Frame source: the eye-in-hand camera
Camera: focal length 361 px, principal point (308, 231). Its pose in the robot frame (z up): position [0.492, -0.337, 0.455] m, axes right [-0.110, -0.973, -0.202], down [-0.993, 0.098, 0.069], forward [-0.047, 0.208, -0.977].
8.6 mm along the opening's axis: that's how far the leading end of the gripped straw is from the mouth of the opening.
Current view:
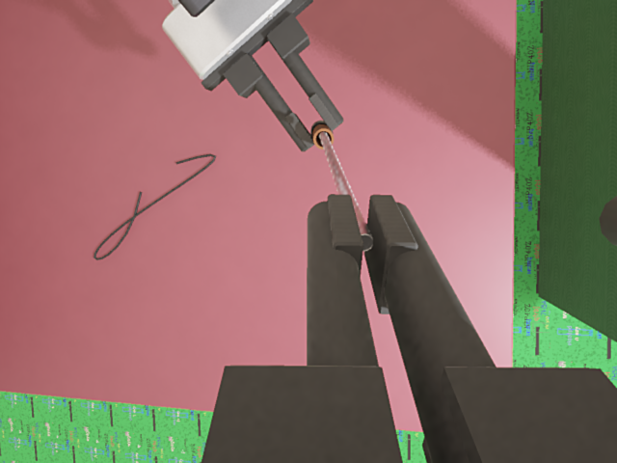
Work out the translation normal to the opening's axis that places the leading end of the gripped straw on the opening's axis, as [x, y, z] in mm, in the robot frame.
[-3.0, 0.0, -1.0]
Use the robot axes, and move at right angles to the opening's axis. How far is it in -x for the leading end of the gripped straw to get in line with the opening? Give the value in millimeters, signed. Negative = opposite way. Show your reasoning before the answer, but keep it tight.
Move right ≈ 0.5 mm, along [-0.11, -0.97, -0.21]
Move down in the image ≈ 3.1 mm, along [-0.94, 0.17, -0.29]
x: 0.5 × -0.11 + 3.1 × -0.94 = -3.0 mm
So: 3.0
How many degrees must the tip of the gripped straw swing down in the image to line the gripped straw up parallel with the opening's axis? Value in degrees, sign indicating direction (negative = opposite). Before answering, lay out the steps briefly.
Tip at (323, 135)
50 mm back along its center line: (330, 154)
If it were straight, that would be at (327, 148)
The difference has a component of 6.3 px down in the image
At about 2.05 px/mm, that's 6.3 / 2.05 = 3.1 mm
Its rear end leans asin(3.1 / 50) = 4° that way, so its tip points up in the image
So: 4
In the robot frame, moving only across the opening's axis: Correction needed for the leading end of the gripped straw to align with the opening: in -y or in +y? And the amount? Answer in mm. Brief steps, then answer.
Move right ≈ 0.5 mm, along [-0.11, -0.97, -0.21]
Move down in the image ≈ 3.1 mm, along [-0.94, 0.17, -0.29]
y: 0.5 × -0.97 + 3.1 × 0.17 = 0.0 mm
So: 0.0 mm
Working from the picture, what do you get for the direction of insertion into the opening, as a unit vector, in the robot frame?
[0.32, 0.16, -0.93]
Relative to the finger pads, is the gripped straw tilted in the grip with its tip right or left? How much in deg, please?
Left, 2°
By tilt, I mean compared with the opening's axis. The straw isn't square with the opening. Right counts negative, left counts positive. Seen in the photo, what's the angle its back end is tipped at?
-2°
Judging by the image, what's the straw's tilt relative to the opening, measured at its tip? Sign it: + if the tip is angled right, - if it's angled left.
-2°
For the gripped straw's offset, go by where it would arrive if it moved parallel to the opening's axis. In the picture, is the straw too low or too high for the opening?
It's too high in the picture.
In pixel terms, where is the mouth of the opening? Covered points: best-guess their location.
(323, 139)
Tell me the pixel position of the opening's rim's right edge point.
(331, 139)
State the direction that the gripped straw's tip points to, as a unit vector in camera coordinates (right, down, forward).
[-0.03, -0.42, 0.91]
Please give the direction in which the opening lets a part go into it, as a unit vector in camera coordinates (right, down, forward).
[0.00, -0.37, 0.93]
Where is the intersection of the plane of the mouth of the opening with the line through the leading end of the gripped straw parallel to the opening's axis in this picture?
(322, 134)
